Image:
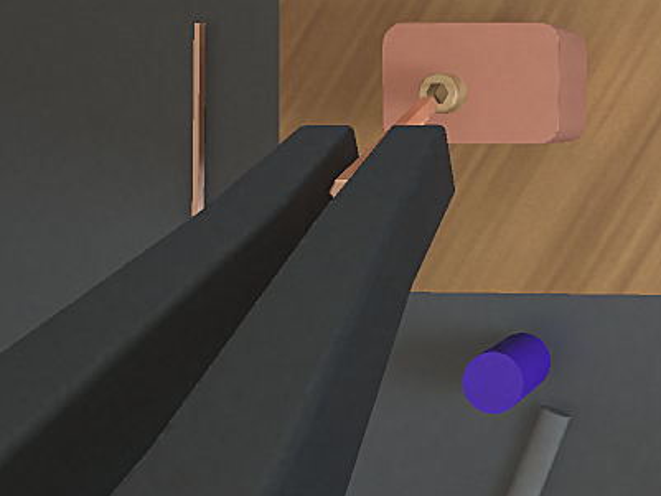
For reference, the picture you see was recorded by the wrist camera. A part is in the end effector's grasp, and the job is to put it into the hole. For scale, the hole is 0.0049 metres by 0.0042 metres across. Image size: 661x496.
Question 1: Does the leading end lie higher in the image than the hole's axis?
no

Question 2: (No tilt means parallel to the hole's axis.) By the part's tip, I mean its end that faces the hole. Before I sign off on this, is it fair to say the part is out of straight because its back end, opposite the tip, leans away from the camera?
No

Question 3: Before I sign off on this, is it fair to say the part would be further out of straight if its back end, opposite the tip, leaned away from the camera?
No

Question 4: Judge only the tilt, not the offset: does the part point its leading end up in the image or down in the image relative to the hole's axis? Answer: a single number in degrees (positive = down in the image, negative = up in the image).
-10.2

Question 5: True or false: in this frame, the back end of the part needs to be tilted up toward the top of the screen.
True

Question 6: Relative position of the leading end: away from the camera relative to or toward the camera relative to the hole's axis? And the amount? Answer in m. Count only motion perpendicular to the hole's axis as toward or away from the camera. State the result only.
away, 0.0010 m

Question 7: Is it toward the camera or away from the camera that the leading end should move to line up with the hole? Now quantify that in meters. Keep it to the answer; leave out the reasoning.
toward, 0.0010 m
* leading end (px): [428, 104]
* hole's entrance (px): [437, 93]
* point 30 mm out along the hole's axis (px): [367, 89]
